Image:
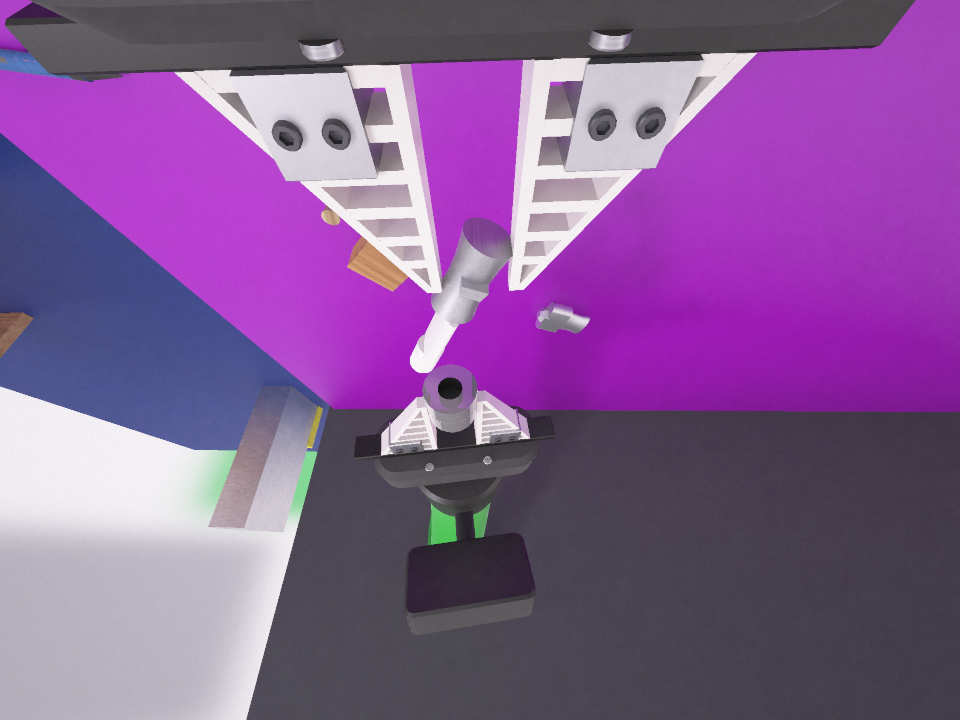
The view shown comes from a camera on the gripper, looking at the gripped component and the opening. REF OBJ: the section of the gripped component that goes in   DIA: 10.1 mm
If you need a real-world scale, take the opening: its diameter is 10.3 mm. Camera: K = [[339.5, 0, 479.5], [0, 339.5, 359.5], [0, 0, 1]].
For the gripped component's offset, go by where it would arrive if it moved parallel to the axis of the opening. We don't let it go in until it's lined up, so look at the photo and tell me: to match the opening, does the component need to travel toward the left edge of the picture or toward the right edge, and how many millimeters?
Toward the right edge, 9.2 mm
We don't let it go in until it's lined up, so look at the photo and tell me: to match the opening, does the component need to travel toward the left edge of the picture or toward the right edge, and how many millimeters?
Toward the right edge, 9.2 mm
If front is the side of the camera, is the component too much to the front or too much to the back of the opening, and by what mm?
Too much to the back, 7.6 mm.
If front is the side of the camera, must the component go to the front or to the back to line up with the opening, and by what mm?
To the front, 7.6 mm.
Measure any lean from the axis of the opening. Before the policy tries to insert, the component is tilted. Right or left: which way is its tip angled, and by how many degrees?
Left, 22 degrees
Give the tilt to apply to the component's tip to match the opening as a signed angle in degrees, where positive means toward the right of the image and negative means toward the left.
+22°
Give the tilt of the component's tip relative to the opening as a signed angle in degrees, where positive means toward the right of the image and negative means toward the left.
-22°
